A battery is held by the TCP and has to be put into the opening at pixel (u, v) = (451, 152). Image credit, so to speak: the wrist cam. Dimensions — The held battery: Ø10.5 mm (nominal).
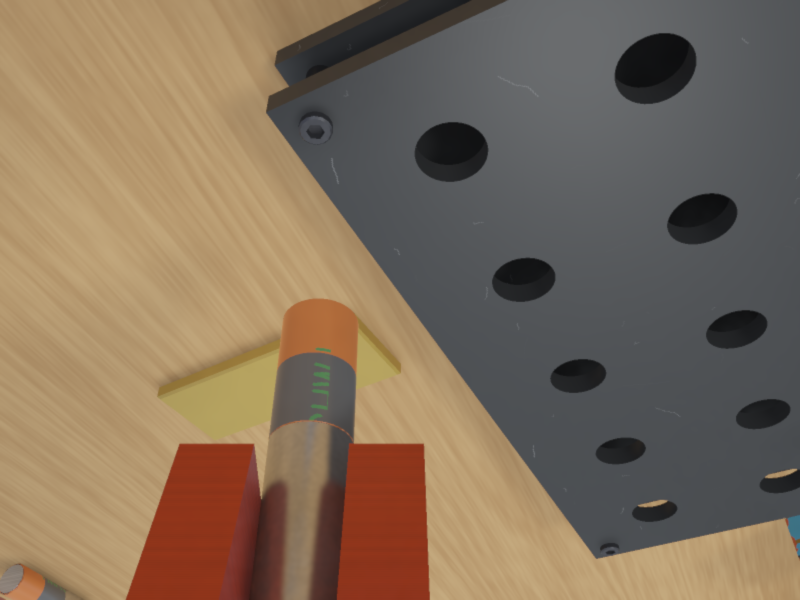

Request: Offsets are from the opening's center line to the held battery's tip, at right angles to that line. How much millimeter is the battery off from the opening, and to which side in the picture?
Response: 19.3 mm to the left
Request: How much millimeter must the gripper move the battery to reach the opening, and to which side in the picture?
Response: 19.3 mm to the right
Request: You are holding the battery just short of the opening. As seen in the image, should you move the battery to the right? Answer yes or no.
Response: Yes
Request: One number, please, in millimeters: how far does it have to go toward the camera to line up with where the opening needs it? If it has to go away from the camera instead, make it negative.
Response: +7.4 mm
